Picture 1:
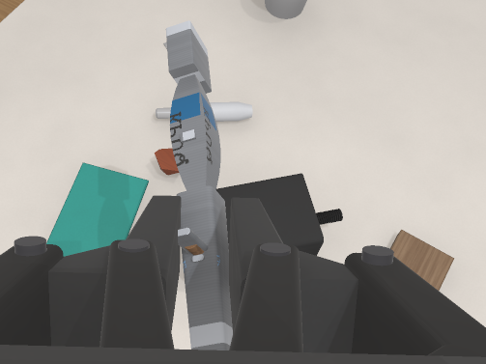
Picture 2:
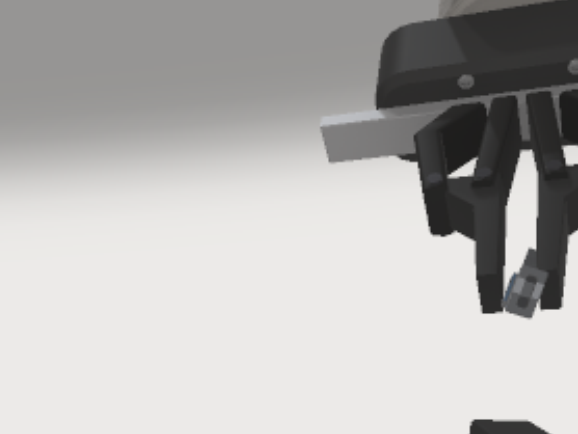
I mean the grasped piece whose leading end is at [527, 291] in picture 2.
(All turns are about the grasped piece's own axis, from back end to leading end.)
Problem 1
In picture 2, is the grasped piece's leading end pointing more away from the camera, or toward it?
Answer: Toward
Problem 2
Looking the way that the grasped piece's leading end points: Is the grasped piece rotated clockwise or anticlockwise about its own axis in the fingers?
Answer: Anticlockwise
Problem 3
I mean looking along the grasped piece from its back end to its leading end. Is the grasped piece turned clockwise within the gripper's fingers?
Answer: No
